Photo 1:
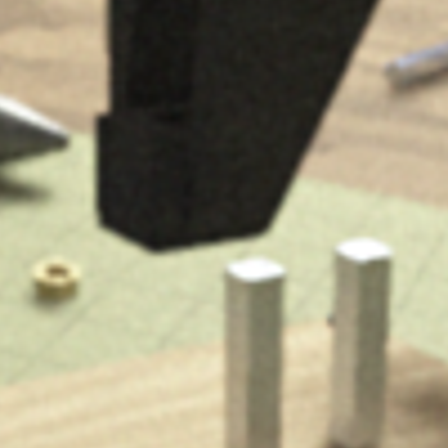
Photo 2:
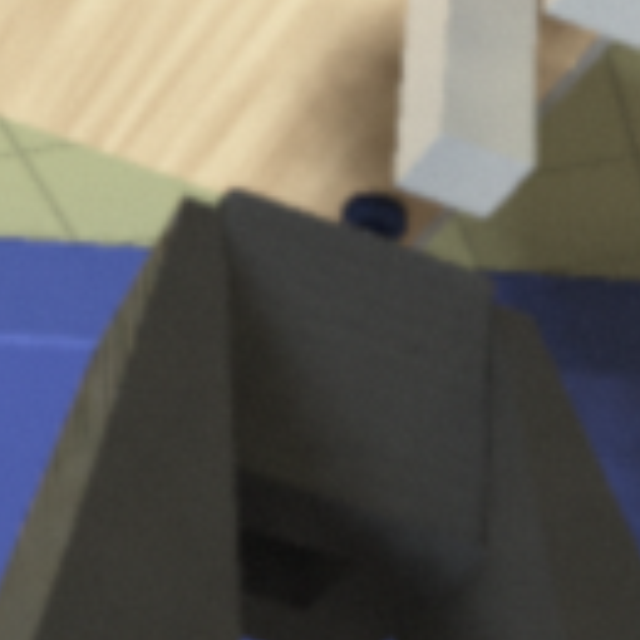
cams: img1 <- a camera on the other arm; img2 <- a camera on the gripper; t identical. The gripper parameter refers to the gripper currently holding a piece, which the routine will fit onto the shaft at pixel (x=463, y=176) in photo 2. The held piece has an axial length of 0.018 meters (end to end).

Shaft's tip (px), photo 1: (255, 269)
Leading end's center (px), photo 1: (177, 232)
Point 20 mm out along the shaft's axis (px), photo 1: (256, 146)
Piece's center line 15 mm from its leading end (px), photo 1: (176, 139)
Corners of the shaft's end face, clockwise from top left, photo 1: (224, 267), (261, 260), (285, 271), (248, 278)
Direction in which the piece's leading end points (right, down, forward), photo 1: [0.01, 0.92, 0.40]
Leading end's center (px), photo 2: (305, 300)
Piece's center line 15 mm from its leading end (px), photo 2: (282, 516)
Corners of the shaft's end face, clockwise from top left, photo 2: (440, 132), (533, 166), (485, 217), (395, 185)
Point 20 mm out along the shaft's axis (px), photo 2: (451, 459)
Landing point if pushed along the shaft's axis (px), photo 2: (313, 222)
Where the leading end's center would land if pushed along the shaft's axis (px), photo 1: (177, 269)
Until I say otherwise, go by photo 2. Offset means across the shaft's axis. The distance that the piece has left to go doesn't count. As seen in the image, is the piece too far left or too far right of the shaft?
Too far left
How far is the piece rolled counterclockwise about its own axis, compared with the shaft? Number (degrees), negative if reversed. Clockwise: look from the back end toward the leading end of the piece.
0
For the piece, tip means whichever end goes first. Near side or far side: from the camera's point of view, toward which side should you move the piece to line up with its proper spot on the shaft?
Near side
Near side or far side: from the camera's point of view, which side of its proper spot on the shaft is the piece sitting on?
Far side
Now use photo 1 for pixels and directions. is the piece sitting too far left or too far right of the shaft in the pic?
too far left
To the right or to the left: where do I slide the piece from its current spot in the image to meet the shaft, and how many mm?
To the right, 12 mm
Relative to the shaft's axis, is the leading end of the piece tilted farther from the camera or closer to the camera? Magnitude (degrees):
0 degrees
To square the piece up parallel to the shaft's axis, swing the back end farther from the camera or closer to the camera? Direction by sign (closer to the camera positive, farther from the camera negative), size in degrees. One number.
0
